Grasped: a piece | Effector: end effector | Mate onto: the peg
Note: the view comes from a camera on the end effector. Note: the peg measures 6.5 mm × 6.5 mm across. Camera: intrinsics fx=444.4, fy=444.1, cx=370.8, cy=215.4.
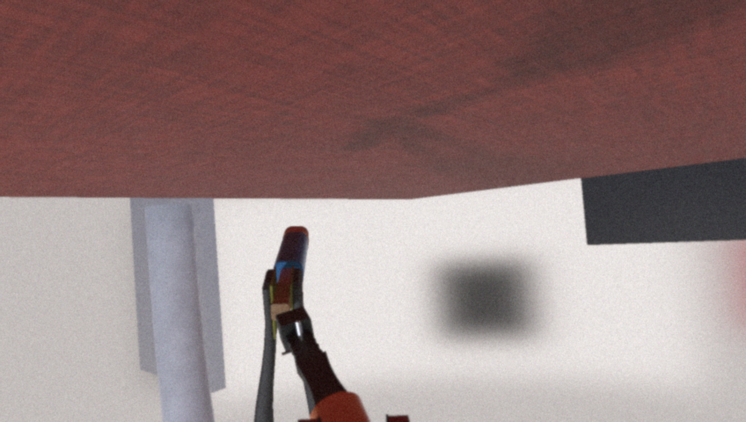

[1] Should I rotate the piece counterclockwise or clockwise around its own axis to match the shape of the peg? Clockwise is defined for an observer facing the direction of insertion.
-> clockwise

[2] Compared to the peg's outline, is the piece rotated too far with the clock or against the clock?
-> against

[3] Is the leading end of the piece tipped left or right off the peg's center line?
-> left

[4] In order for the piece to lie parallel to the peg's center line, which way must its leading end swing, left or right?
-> right

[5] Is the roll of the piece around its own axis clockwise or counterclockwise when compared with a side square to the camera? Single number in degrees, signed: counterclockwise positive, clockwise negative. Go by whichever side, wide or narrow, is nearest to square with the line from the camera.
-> -13

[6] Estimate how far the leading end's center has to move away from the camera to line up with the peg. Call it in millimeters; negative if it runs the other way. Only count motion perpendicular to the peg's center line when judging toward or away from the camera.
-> -0.3

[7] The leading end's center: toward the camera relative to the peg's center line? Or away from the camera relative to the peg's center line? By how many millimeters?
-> 0.3 mm away

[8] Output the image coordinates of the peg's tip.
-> (280, 312)

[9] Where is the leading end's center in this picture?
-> (292, 323)

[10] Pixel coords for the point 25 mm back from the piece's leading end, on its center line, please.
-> (310, 360)

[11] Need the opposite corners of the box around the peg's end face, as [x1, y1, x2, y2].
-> [270, 303, 289, 320]

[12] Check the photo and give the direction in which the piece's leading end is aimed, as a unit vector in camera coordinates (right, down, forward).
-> [-0.39, -0.24, 0.89]

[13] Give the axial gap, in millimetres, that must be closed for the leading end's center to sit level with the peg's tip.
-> 6.2 mm

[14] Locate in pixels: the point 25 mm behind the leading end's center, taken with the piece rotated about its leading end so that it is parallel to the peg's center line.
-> (285, 362)

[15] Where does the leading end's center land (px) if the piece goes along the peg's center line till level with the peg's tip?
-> (293, 314)
